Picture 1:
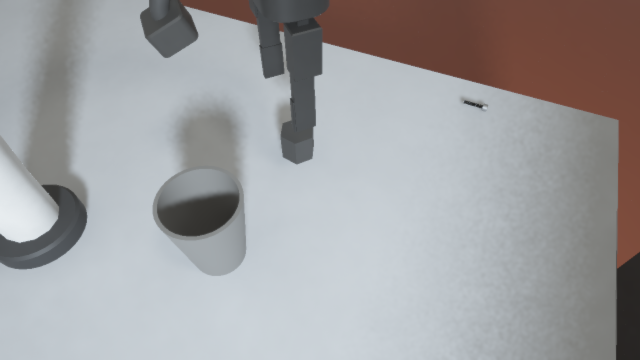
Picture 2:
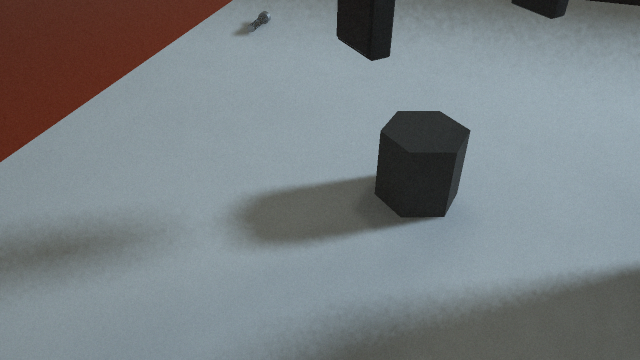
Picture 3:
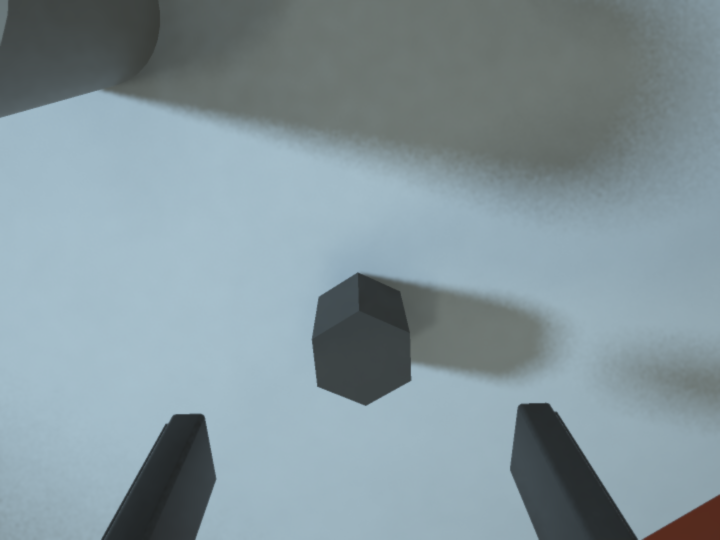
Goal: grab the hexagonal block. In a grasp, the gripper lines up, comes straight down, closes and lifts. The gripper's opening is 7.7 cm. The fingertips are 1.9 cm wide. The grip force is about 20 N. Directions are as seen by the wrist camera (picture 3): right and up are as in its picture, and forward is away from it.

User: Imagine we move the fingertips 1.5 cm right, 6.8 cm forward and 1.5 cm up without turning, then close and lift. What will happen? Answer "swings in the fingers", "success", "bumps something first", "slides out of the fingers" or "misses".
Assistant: success
